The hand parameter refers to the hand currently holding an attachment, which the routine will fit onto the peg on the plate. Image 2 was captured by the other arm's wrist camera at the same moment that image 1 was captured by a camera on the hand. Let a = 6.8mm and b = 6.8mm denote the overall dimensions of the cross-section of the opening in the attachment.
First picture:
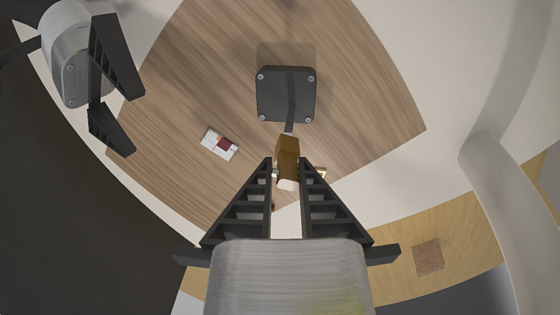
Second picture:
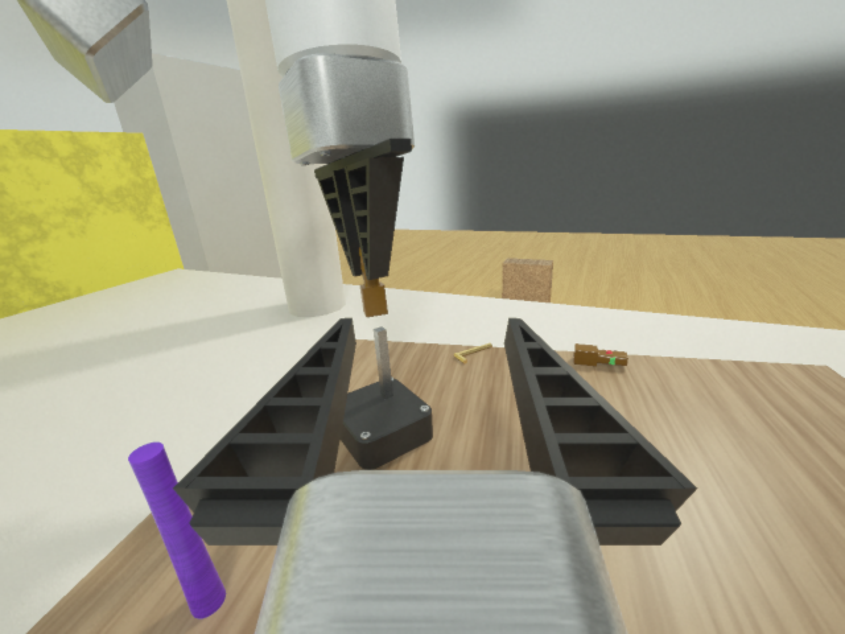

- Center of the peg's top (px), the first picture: (287, 136)
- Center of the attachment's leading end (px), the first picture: (286, 142)
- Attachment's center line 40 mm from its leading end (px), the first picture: (287, 184)
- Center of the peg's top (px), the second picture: (379, 329)
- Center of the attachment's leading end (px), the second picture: (375, 313)
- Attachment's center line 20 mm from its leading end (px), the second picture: (371, 281)
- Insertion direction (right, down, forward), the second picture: [0.06, 0.92, 0.38]
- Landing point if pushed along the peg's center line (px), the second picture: (377, 329)
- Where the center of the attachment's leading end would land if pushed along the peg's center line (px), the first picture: (287, 134)

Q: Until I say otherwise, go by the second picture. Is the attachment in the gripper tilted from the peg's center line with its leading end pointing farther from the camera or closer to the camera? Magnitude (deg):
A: Closer, 6.5 degrees

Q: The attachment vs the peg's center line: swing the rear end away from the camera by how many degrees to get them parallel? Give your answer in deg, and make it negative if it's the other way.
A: -6.5

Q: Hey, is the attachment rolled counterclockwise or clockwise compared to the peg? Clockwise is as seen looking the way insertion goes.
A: Clockwise

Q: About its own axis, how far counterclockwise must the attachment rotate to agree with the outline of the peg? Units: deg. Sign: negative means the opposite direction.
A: 18.0

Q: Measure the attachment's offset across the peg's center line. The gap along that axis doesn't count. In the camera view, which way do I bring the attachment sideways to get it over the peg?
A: To the right

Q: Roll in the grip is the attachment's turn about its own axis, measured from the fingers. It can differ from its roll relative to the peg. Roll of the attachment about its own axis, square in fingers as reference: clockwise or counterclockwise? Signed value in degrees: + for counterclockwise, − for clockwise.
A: -18.0
